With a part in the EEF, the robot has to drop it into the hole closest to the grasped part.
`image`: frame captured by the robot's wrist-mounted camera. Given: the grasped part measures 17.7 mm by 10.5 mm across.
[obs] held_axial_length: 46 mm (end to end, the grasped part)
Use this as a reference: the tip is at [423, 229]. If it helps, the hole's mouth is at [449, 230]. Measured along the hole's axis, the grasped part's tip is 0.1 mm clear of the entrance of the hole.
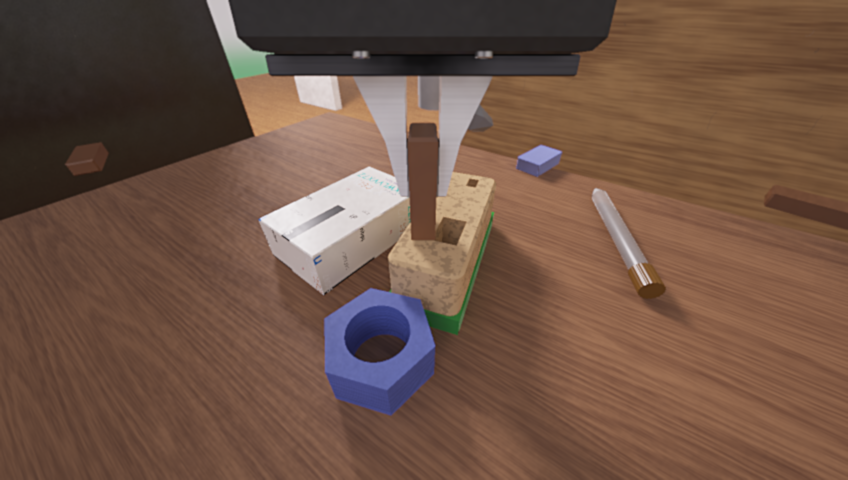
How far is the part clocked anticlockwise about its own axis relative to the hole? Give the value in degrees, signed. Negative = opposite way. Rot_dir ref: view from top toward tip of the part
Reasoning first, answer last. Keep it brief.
Across its tip, its midline runs from [414, 229] to [432, 229]
Matched to the hole, that would run from [414, 228] to [431, 231]
So it's rolled about 20° anticlockwise
Answer: 20
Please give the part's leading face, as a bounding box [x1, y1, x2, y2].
[413, 220, 432, 240]
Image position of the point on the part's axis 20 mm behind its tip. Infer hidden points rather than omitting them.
[423, 191]
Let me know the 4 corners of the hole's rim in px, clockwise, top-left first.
[443, 216], [467, 221], [456, 245], [430, 239]
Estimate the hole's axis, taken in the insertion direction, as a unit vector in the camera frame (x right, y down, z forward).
[0.00, 0.77, 0.63]
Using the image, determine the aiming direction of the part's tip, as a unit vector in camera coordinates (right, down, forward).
[0.00, 0.77, 0.63]
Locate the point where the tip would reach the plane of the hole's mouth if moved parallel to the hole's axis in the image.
[423, 230]
